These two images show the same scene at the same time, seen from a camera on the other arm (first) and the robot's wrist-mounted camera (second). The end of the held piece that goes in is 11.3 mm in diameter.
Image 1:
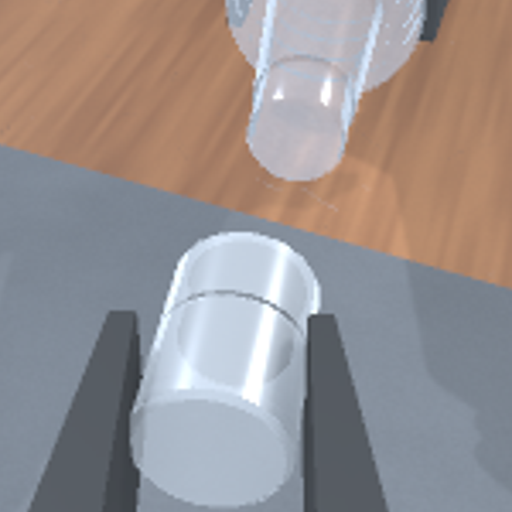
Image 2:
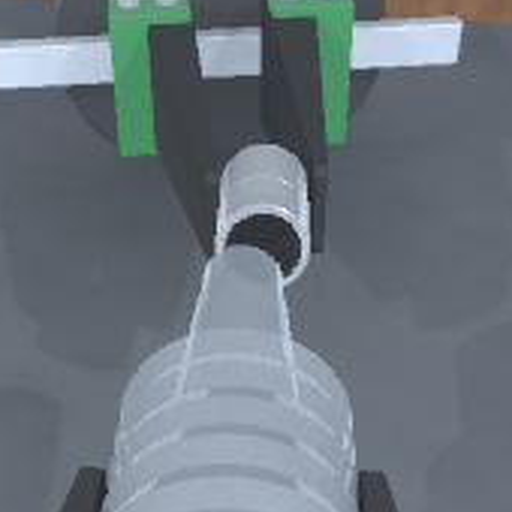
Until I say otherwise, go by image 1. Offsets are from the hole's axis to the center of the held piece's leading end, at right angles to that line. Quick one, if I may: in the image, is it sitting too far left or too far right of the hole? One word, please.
right

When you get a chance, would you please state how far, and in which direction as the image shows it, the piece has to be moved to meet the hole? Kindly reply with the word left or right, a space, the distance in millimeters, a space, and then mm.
left 2 mm

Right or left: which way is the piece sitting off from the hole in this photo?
right

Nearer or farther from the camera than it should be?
nearer

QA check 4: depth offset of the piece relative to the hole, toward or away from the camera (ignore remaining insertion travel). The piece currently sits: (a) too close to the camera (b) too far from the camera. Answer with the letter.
a

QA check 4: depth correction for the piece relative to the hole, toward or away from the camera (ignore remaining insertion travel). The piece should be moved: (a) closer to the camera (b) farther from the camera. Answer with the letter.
b
